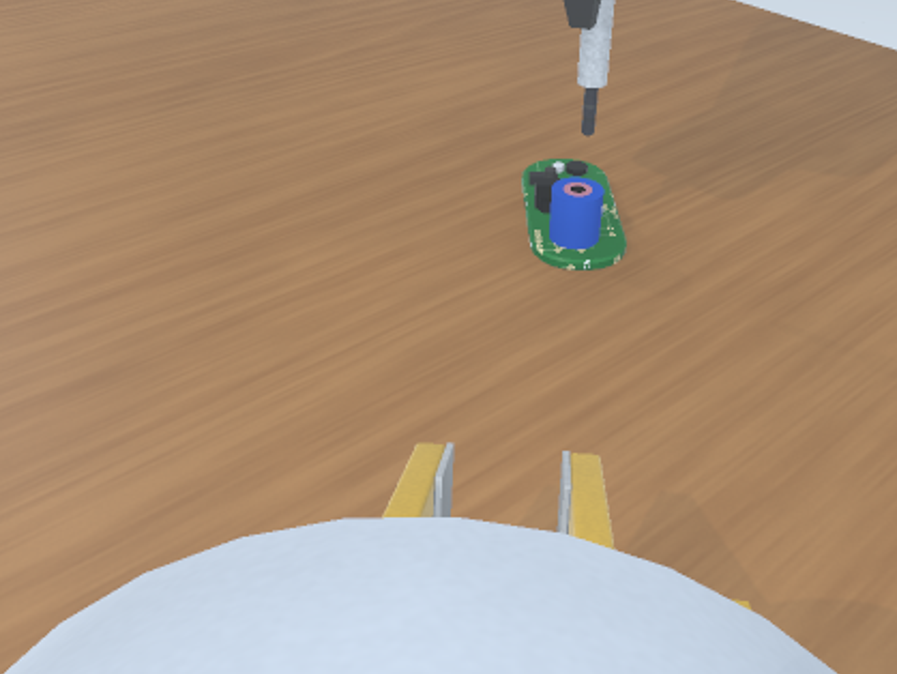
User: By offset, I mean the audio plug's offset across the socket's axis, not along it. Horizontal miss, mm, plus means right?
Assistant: 1.4 mm
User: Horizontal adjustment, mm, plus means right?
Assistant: -1.4 mm
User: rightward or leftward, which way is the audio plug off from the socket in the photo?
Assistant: rightward
